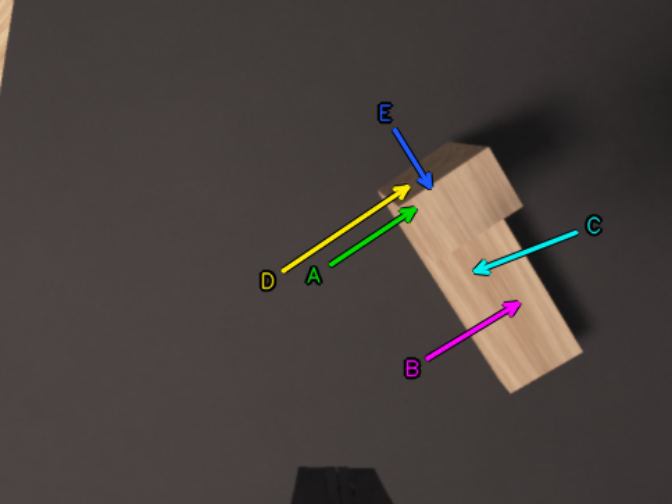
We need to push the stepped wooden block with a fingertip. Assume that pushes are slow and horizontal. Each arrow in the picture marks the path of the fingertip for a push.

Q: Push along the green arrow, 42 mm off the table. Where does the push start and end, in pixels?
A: From [331, 264] to [413, 209]

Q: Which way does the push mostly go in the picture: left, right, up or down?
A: right

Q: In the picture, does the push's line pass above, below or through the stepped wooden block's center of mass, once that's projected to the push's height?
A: Above it

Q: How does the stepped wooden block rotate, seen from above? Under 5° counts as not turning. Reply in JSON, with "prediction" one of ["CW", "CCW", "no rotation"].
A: {"prediction": "CW"}
